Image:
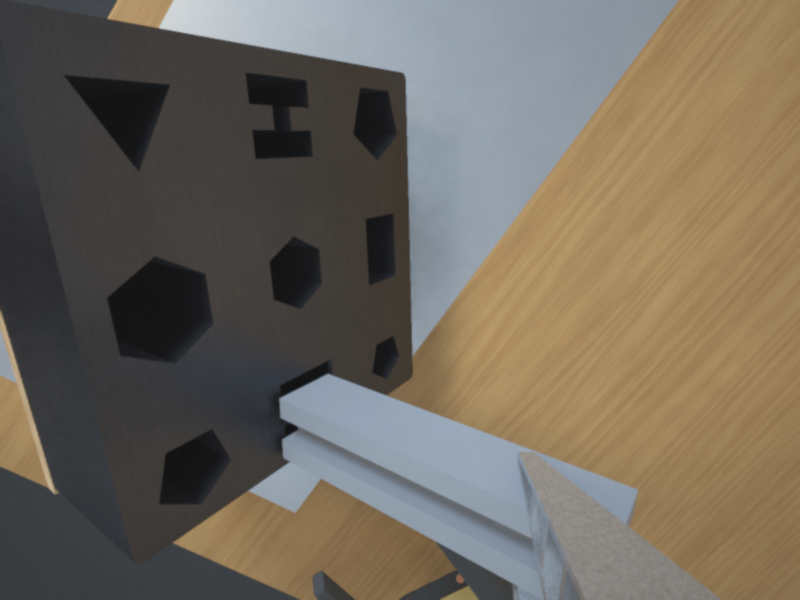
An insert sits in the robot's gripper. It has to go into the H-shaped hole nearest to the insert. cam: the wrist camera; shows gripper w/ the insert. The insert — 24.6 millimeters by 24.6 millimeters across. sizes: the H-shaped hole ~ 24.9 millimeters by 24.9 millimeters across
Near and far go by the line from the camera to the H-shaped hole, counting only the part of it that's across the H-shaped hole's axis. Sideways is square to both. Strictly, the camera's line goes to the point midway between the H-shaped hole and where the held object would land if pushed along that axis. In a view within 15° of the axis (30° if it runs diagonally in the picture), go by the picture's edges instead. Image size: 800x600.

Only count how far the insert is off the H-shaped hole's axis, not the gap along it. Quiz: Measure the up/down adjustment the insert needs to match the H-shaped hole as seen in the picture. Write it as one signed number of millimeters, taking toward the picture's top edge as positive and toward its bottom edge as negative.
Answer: +4.7 mm

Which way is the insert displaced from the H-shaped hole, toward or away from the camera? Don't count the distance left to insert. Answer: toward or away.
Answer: toward

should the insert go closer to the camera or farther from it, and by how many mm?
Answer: farther from the camera, 1.6 mm

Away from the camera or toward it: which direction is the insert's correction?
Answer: Away from the camera.
